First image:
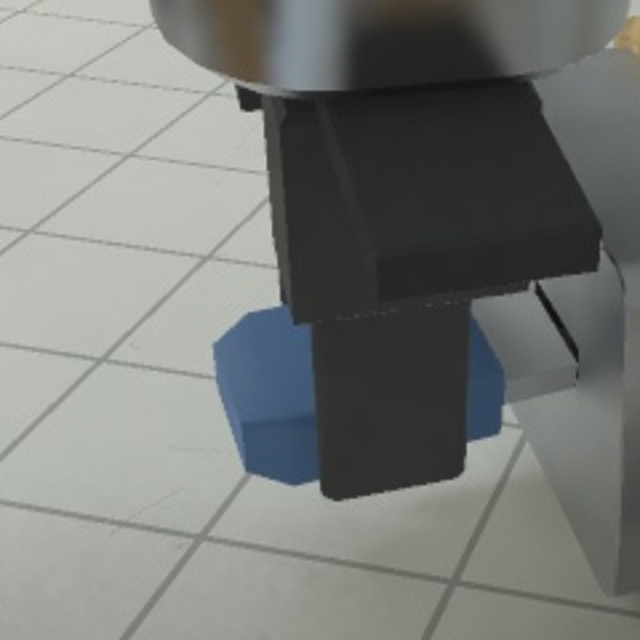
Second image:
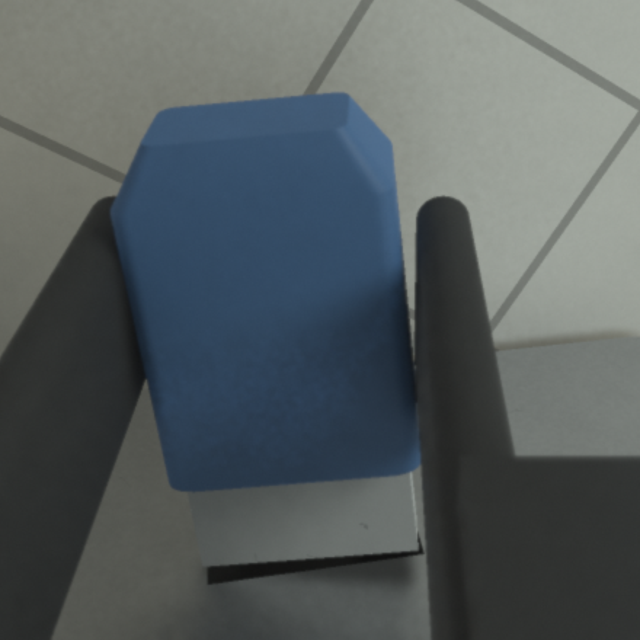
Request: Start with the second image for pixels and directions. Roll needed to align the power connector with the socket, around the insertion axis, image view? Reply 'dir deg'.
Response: ccw 10

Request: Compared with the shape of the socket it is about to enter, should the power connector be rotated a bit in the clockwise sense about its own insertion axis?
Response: No

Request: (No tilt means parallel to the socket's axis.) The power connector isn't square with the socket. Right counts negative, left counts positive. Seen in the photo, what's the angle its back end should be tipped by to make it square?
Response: -6°

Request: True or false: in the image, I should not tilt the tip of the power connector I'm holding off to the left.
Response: False

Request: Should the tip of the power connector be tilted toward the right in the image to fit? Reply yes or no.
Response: no
